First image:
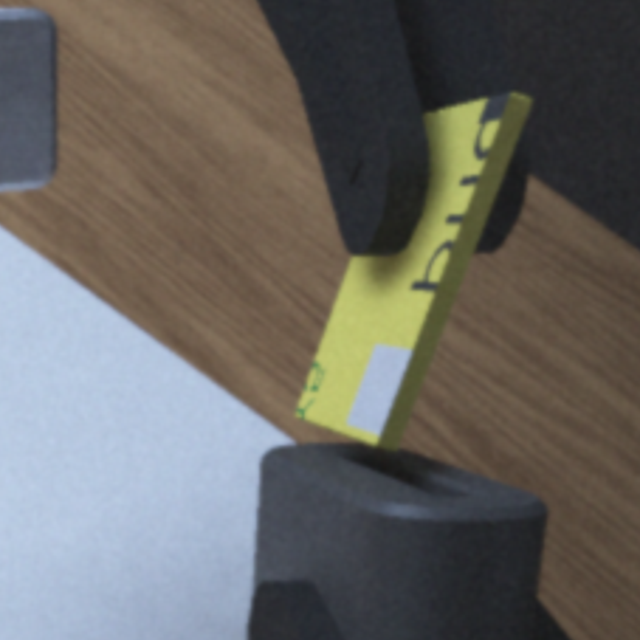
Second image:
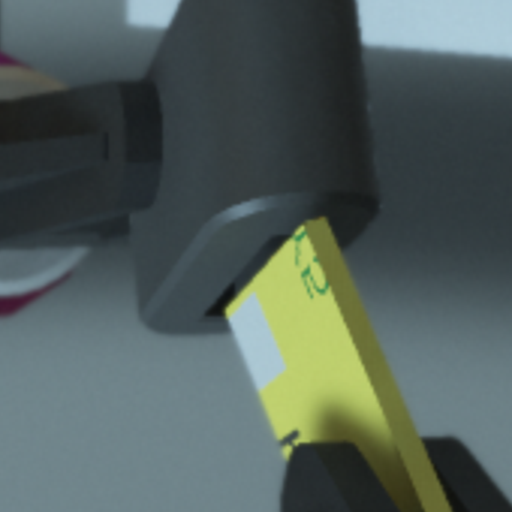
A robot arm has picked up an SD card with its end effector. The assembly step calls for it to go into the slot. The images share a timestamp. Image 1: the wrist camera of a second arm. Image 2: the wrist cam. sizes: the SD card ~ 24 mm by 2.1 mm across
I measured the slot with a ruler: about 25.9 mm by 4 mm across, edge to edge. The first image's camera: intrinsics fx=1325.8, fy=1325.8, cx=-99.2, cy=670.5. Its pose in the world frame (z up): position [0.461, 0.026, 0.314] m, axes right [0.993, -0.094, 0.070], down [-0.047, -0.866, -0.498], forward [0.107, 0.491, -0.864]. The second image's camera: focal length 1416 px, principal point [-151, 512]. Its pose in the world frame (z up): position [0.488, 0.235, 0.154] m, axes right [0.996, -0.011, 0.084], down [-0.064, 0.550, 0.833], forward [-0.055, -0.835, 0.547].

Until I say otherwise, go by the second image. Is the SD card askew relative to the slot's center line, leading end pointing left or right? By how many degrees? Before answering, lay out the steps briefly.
Leading end at [269, 266]
10 mm back along its center line: [310, 363]
If it were straight, that would be at [280, 369]
The difference has a component of 30.8 px right
At about 11.31 px/mm, that's 30.8 / 11.31 = 2.7 mm
Its back end leans asin(2.7 / 10) = 16° that way, so its leading end points left
=> Left, 16°
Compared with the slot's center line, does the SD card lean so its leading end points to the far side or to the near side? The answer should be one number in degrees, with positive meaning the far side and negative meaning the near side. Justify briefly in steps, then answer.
If it were straight, the SD card would be seen about 72° from end-on
It's seen about 78° from end-on
Its back end leans 78 - 72 = 6° to the far side, so its leading end points to the near side
=> -6
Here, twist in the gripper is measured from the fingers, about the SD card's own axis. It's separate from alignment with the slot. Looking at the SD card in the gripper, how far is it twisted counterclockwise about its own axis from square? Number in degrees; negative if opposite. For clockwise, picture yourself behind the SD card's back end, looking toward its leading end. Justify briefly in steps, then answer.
Across its leading end, its midline runs from [259, 269] to [280, 262]
Square in the fingers, that would run from [259, 269] to [280, 262]
So it's rolled about 0°
=> 0
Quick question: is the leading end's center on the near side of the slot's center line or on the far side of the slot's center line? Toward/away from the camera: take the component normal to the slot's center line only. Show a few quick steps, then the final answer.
The second image: leading end at [269, 266], slot at [254, 282]
The first image: leading end at [340, 433], slot at [404, 472]
Let g be the gap along the axis, d the offset away from the second image's camera, and s the offset to the right in the second image
s ≈ 1.6 mm
In the second image it looks -1.3 mm out along the axis: 0.95 g + 0.3 d = -1.3
In the first image it looks -6.4 mm across the axis (right is positive): 0.66 d + 0.75 s = -6.4
Solving: g = 2.3 mm, d = -11.5 mm
=> Near side
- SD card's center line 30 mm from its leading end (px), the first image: [453, 131]
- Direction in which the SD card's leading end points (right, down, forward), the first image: [-0.27, 0.92, 0.28]
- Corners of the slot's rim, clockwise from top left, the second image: [274, 237], [317, 235], [237, 319], [202, 321]
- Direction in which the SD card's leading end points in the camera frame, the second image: [-0.33, -0.93, 0.15]
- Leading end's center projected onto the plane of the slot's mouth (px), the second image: [267, 243]
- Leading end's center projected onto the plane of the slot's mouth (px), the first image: [339, 455]
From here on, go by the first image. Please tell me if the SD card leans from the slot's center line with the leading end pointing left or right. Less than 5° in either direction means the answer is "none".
Left
